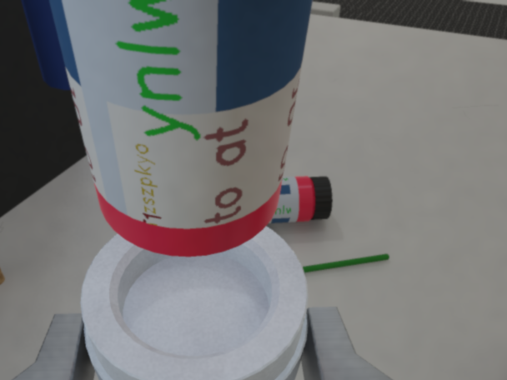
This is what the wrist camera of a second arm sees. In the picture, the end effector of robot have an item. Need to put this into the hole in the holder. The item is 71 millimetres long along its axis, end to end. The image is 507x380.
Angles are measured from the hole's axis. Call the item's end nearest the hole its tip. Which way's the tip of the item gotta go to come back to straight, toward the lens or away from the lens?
Toward
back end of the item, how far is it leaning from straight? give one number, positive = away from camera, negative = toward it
-2°
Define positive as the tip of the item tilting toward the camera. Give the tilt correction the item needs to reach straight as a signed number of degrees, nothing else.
2
